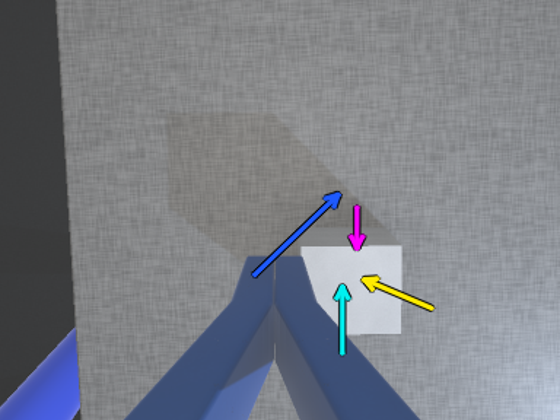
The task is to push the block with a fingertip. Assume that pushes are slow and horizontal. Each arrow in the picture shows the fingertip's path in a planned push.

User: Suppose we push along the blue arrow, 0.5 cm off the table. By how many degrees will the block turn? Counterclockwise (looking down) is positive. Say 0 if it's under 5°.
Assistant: -40
